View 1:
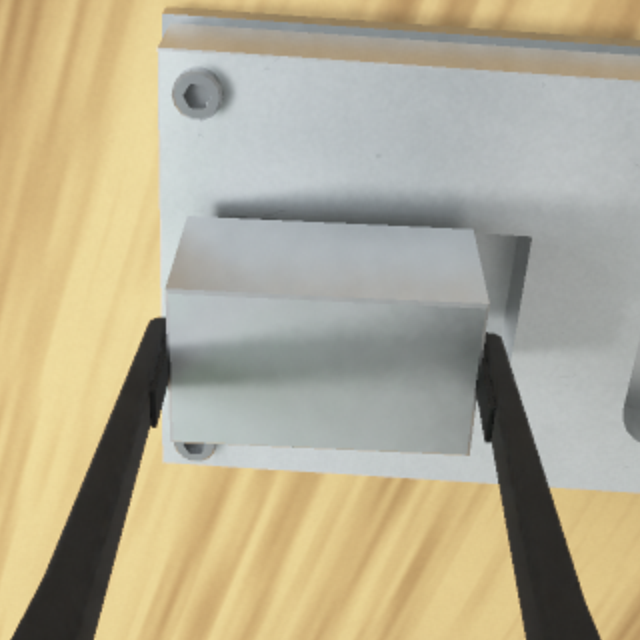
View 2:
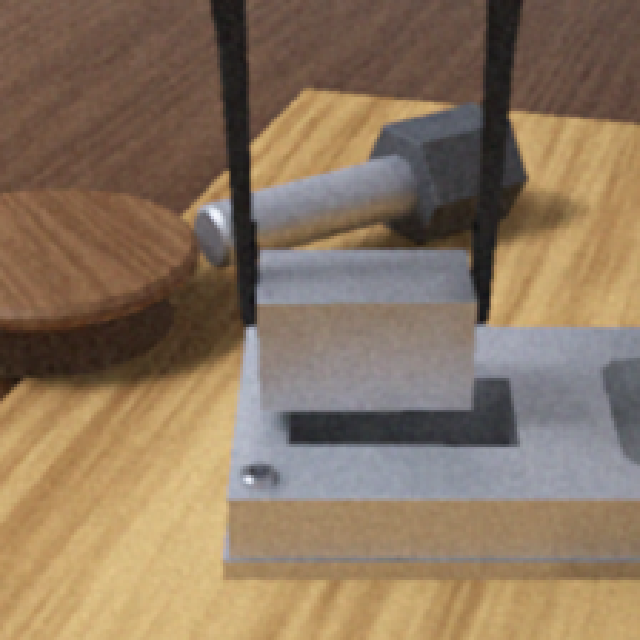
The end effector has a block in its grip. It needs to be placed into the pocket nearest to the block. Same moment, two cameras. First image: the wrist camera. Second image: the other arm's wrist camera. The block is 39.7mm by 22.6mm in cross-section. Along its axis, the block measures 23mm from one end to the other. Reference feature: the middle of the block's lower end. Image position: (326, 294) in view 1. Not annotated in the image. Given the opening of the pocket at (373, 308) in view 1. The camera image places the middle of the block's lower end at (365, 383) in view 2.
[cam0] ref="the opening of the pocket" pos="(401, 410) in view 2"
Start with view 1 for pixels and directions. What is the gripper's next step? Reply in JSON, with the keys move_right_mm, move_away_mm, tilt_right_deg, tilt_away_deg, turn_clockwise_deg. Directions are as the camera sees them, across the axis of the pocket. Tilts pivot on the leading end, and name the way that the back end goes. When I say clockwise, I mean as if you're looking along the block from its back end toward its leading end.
{"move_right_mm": 6.8, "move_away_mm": 4.3, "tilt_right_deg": 0, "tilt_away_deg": 0, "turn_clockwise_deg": 1}
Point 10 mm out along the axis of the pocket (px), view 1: (374, 341)
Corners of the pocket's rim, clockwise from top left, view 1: (229, 216), (532, 236), (505, 392), (225, 374)
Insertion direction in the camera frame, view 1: [0.02, -0.52, 0.85]
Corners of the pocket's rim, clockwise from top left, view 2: (290, 377), (509, 378), (520, 445), (286, 445)
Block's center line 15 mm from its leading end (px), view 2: (365, 313)
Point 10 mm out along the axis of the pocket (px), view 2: (402, 364)
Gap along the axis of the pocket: 3.9 mm
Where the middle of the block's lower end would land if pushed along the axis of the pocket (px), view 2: (364, 401)
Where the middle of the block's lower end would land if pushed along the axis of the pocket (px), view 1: (327, 282)

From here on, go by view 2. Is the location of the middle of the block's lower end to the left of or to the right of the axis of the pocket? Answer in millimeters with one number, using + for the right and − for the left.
-7.1

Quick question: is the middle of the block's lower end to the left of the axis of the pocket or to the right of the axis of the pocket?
Left
